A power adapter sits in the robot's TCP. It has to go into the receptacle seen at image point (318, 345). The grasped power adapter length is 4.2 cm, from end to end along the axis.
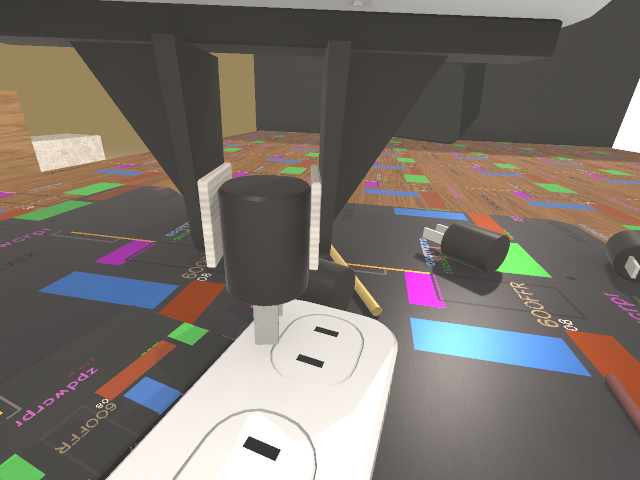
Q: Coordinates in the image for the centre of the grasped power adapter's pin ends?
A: (269,328)
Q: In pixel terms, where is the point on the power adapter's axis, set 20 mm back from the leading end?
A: (268,267)
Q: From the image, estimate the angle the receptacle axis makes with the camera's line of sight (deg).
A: 49°
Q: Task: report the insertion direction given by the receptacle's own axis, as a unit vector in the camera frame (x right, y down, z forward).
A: [-0.03, 0.91, 0.41]
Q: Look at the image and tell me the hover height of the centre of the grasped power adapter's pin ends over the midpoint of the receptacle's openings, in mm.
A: 1 mm
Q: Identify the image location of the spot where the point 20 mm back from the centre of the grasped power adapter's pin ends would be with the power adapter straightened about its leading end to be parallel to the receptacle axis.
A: (268,267)
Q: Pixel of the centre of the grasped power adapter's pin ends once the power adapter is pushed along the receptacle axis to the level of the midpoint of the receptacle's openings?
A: (269,330)
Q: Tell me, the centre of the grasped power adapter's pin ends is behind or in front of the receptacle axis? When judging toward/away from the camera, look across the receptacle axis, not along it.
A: behind
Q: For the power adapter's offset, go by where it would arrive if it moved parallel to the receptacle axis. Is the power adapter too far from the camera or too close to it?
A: Too far from the camera, by 6 mm.
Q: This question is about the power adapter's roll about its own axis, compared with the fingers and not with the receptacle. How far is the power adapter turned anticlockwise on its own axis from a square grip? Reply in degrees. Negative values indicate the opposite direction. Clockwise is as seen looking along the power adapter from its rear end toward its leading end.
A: 0
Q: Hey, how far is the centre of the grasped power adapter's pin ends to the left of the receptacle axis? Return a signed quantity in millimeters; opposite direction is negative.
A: 14
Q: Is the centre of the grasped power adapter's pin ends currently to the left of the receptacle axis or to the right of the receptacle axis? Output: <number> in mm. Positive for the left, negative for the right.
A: 14
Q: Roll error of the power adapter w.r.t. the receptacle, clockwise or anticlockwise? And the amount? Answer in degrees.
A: anticlockwise, 22°
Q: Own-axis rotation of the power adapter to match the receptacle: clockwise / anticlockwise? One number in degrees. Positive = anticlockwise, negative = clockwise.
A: -22
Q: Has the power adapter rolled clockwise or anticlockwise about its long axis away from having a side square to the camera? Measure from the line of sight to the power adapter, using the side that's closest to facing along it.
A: clockwise
